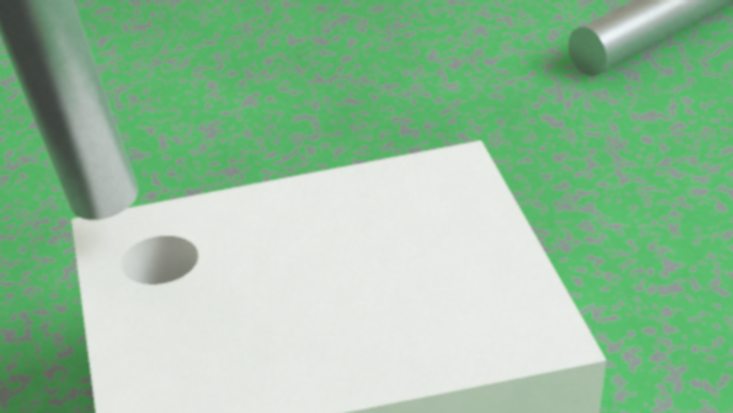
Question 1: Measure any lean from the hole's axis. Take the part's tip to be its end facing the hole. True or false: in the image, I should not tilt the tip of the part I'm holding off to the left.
False
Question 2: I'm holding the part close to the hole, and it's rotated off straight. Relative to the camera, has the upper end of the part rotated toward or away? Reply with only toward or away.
toward
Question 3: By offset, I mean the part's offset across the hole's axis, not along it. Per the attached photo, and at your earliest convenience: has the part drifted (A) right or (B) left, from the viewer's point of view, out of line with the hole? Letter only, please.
B
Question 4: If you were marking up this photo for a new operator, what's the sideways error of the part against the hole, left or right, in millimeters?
Left, 6 mm
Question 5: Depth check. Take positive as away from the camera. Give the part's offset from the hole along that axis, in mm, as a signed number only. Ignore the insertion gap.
+7
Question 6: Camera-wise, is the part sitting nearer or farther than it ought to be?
farther
